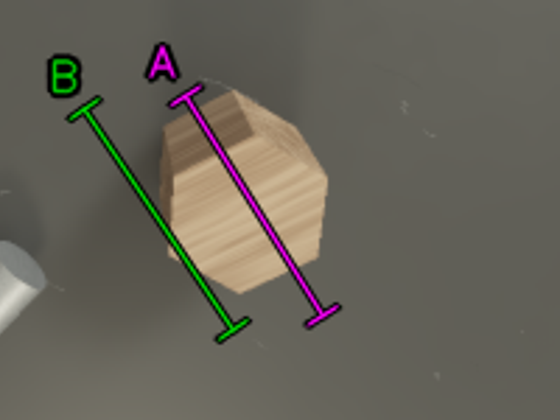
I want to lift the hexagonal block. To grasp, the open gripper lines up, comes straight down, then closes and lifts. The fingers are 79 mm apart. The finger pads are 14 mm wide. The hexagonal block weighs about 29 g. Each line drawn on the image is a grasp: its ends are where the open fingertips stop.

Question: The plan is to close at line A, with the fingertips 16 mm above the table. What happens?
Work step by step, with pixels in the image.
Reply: Open fingertips: (185, 96) and (322, 315)
Way in: clear.
The fingers overlap it by 23 mm from their tips.
Width at the pads: 37 mm
Once gripped, the pads press on it head-on.
Weight: about 29 g
Center of mass: (236, 188), 1 mm horizontally from the middle of where it's gripped
The pads can hold that.
Answer: It's held firmly, and lifts cleanly.
